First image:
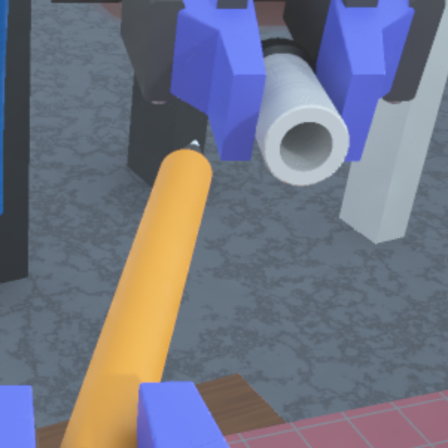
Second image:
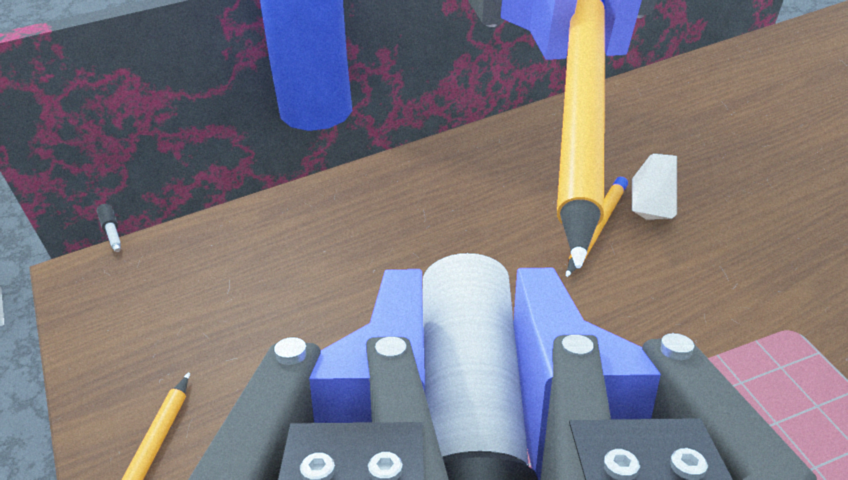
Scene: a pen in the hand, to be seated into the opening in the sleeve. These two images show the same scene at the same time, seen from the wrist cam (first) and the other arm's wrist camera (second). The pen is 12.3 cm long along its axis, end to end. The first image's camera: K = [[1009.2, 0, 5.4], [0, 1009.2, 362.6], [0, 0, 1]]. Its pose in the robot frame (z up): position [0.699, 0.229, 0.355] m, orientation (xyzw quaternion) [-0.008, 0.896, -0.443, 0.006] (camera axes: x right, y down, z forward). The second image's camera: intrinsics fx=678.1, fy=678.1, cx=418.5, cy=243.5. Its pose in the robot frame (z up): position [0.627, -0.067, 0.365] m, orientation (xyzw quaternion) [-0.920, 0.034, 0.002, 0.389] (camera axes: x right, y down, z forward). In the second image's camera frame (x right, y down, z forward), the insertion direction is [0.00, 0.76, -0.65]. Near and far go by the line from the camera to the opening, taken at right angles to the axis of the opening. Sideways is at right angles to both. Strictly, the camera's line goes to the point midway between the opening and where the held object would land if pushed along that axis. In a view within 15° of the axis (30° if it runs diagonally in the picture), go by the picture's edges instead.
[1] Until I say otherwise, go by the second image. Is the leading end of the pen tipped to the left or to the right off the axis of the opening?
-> left
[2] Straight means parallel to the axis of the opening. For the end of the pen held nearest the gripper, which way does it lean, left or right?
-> right
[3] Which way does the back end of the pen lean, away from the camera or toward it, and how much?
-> Away from the camera, 5 degrees.
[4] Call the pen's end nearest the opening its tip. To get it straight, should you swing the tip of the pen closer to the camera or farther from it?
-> farther
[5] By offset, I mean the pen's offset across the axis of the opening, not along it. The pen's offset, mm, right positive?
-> 24 mm
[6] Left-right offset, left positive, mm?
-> -24 mm
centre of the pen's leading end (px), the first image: (195, 143)
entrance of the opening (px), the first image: (306, 147)
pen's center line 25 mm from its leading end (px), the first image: (179, 192)
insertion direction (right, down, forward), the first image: [0.08, -0.53, 0.85]
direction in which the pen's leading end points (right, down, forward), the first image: [0.27, -0.56, 0.79]
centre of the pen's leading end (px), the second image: (578, 266)
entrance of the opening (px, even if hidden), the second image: (465, 279)
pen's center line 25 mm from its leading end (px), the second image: (581, 187)
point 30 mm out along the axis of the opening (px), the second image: (459, 179)
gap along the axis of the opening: 2 mm
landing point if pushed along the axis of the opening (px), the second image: (580, 274)
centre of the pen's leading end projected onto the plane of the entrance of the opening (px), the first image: (194, 139)
